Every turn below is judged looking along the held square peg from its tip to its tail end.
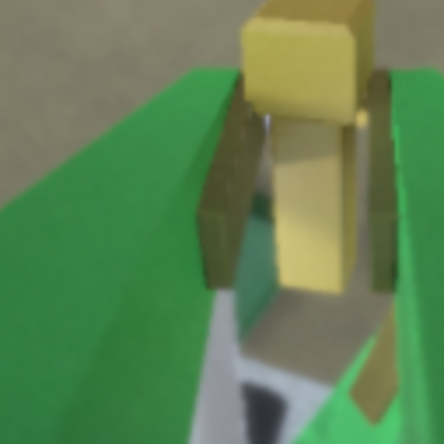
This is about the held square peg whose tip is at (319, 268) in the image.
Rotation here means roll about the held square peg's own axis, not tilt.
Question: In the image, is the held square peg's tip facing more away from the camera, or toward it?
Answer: Away
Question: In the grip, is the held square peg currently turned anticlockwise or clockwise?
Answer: Anticlockwise
